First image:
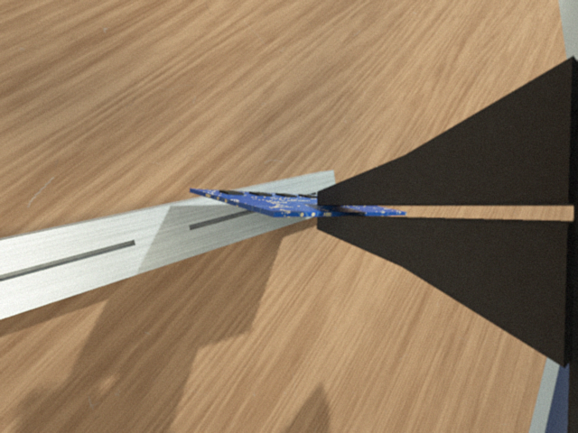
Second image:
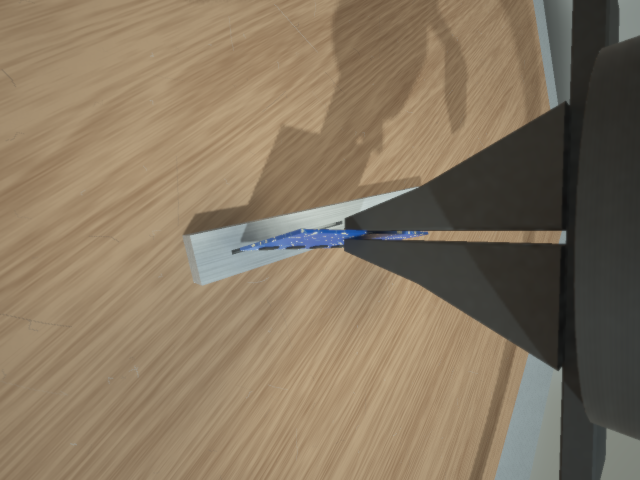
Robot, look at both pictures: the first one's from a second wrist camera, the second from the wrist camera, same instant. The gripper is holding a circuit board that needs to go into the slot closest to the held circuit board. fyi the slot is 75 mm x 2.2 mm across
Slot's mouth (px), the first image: (262, 208)
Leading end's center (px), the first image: (264, 193)
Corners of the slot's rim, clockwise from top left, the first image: (191, 224), (314, 192), (315, 196), (192, 229)
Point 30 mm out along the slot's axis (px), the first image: (304, 208)
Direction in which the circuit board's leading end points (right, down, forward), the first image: [-0.67, -0.19, 0.72]
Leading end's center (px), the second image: (305, 247)
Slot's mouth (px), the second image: (295, 235)
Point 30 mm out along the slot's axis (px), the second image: (332, 235)
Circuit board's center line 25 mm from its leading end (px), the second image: (335, 241)
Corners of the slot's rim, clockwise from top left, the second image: (233, 249), (341, 220), (341, 224), (234, 254)
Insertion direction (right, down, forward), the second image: [-0.65, -0.02, 0.76]
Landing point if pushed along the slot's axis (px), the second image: (299, 247)
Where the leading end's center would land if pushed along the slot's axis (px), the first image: (257, 194)

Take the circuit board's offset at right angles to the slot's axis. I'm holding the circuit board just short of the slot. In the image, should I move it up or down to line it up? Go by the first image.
down

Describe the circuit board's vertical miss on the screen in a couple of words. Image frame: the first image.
Too far up

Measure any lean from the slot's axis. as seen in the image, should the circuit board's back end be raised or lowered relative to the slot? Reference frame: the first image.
it should be raised.

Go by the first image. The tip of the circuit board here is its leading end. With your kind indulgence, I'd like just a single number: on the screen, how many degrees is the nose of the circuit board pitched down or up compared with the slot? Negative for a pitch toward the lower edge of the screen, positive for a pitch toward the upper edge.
+10°

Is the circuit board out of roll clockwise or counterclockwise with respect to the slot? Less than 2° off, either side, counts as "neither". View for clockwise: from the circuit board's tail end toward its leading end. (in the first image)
Clockwise

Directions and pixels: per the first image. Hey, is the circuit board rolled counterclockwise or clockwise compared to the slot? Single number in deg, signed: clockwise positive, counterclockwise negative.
13

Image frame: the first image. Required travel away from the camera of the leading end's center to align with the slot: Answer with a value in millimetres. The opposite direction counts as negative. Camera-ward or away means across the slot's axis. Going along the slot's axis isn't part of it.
2.6

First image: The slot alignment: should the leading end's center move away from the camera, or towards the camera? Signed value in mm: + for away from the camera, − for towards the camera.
2.6

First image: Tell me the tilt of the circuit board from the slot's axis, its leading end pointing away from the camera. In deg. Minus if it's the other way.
-2

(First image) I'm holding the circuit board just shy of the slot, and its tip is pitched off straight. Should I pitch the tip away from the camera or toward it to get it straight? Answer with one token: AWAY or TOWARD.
AWAY

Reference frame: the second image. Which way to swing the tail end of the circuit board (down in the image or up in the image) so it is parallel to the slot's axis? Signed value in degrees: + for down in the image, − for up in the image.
9
